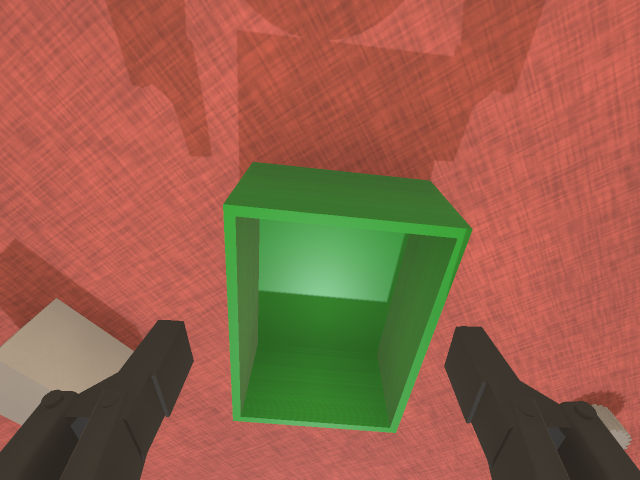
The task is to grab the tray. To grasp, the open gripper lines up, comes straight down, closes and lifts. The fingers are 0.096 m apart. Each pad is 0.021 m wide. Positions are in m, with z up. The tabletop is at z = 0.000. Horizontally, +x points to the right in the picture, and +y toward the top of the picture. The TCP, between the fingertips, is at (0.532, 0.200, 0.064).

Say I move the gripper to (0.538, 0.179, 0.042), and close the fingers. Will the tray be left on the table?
No.

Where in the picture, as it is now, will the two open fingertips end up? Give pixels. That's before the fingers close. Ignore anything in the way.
(229, 339) and (437, 344)

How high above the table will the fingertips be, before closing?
0.042 m
